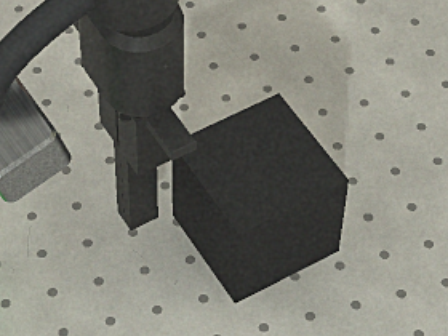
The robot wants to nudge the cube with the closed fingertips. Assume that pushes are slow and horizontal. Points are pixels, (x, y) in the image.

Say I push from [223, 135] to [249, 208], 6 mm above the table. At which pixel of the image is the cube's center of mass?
[257, 198]

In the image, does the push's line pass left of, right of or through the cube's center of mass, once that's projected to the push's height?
Through it

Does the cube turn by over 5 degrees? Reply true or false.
false
